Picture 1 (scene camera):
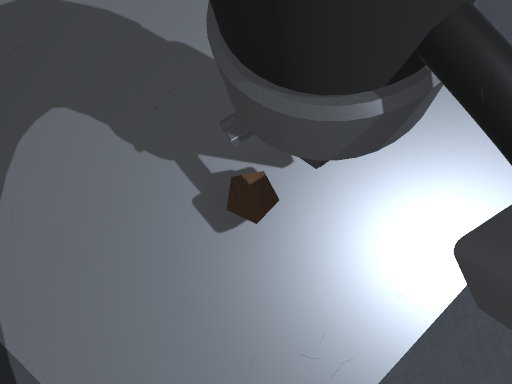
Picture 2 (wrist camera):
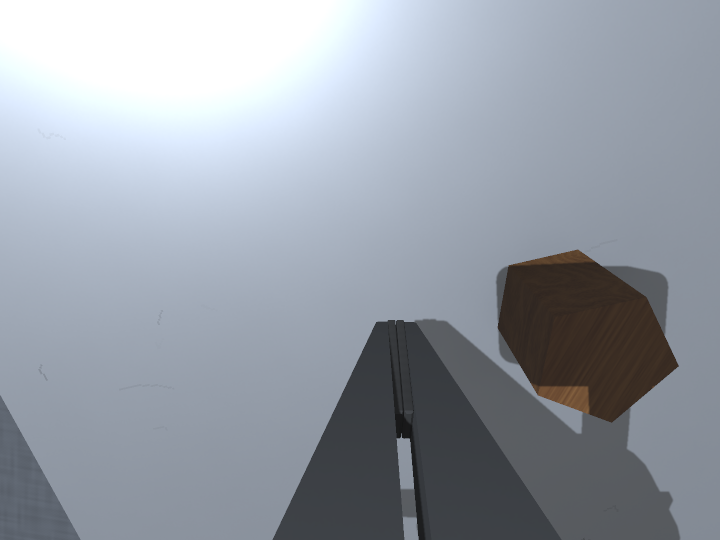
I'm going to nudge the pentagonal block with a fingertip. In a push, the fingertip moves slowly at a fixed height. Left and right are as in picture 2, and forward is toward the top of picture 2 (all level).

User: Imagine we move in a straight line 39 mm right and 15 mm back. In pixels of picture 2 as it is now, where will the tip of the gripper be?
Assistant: (539, 381)

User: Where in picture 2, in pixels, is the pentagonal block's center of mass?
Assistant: (573, 326)

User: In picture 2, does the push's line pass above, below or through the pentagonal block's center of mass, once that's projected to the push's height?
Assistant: Below it

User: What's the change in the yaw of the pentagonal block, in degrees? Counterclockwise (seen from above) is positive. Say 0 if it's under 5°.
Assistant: 24
